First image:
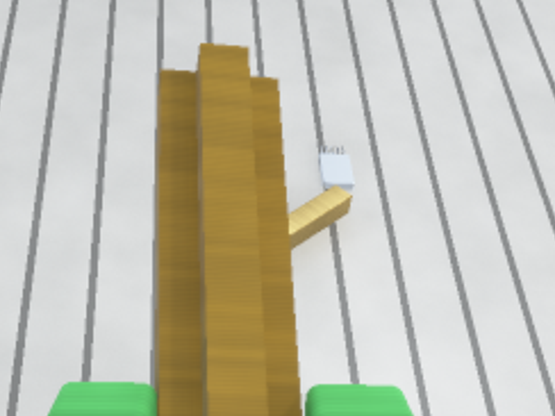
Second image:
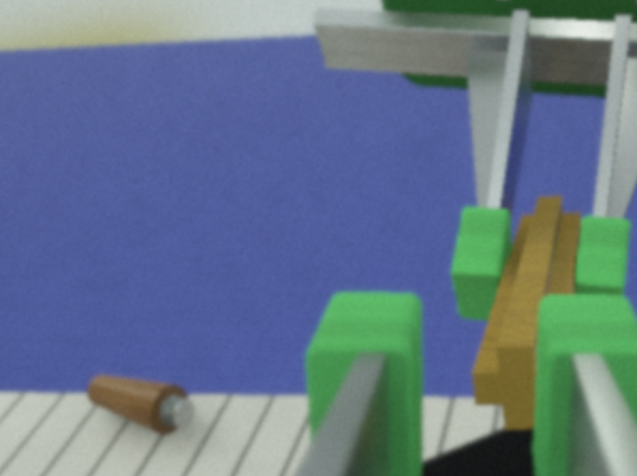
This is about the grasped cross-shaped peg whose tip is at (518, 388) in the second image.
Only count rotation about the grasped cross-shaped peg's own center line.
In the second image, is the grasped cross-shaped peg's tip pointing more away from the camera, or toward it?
Toward

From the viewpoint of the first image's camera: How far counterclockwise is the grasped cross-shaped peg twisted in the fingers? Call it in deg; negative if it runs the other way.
-8

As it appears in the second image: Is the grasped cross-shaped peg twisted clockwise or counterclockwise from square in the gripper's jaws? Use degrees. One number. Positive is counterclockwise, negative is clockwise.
8

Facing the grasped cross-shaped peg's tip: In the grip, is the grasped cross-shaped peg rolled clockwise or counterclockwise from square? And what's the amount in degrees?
Counterclockwise, 8°

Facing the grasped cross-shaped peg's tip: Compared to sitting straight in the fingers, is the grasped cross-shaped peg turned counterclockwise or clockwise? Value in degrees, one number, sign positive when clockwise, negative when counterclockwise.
-8
